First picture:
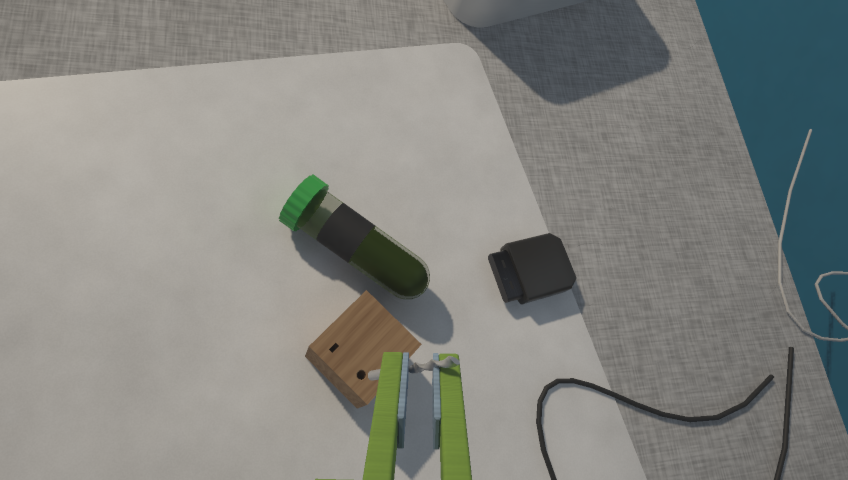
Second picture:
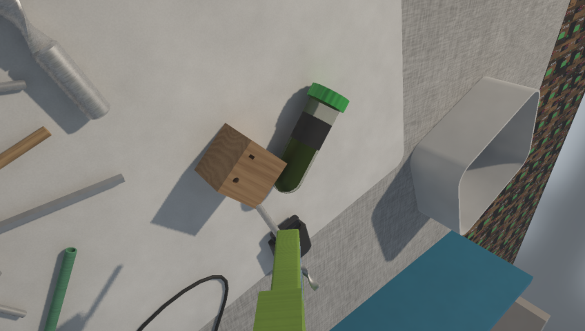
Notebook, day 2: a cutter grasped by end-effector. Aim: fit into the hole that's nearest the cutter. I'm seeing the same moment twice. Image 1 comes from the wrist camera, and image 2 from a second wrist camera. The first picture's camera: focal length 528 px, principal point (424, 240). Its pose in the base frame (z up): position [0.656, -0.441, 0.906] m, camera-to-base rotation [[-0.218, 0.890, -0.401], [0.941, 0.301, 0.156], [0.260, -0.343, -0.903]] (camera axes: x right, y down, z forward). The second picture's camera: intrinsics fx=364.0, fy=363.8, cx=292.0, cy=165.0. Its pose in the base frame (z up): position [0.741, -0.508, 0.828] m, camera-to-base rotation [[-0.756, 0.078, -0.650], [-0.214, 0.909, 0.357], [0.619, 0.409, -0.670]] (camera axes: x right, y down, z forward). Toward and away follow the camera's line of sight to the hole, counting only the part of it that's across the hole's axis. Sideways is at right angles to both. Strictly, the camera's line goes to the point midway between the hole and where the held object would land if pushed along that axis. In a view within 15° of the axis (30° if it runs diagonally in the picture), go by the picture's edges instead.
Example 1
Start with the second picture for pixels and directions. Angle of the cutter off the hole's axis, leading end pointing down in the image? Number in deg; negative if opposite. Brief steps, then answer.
Leading end at (258, 206)
50 mm back along its center line: (310, 279)
If it were straight, that would be at (317, 257)
The difference has a component of 21.9 px down in the image
At about 2.1 px/mm, that's 21.9 / 2.1 = 10.4 mm
Its rear end leans asin(10.4 / 50) = 12° that way, so its leading end points up in the image
=> -12

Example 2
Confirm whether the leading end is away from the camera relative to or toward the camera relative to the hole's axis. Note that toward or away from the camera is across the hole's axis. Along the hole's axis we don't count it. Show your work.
Leading end at (258, 206), hole at (235, 180)
Gap along the axis ≈ 30.5 mm
Pushed straight in, it lands at (230, 182)
Its miss has a component of 3.0 px toward the camera
Scale that way ≈ 1.2 px/mm
Offset = 3.0 / 1.2 = 2.5 mm
=> toward

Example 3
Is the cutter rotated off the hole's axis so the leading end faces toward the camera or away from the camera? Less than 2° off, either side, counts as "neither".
toward
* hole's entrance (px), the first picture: (361, 375)
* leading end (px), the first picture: (371, 375)
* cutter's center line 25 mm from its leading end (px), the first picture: (404, 369)
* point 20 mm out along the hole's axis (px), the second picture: (253, 195)
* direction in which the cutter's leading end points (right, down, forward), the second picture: [-0.57, -0.68, 0.47]
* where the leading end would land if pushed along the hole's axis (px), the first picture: (360, 383)
